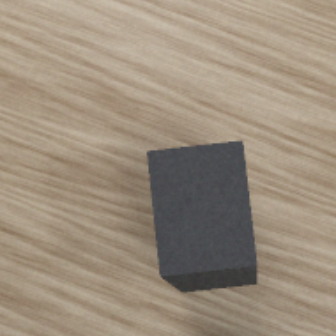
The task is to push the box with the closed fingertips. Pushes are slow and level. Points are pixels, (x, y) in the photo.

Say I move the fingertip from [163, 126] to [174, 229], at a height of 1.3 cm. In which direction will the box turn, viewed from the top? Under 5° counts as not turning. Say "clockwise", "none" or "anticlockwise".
anticlockwise
